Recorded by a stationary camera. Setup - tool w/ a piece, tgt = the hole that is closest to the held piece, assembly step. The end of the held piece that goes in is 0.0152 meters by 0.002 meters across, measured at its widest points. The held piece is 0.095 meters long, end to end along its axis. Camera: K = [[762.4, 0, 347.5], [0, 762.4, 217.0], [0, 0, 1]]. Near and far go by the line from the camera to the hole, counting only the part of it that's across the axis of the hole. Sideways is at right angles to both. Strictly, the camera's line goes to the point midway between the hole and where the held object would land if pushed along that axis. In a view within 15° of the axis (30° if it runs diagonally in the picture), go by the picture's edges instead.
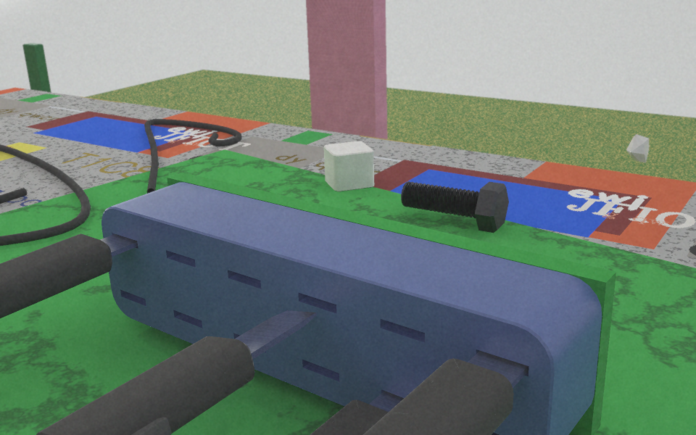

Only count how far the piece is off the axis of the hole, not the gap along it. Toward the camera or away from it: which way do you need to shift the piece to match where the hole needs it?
Toward

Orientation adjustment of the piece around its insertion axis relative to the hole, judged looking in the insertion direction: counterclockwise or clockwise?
clockwise
